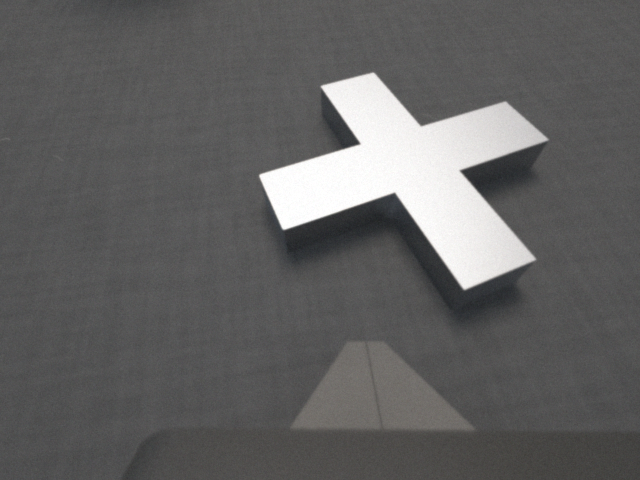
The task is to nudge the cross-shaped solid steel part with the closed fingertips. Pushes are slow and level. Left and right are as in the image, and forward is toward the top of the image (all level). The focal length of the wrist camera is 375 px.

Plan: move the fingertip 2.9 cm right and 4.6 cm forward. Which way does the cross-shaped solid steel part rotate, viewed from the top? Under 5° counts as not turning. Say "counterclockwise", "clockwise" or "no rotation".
counterclockwise

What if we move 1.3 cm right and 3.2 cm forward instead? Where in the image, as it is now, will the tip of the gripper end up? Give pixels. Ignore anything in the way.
[399, 254]
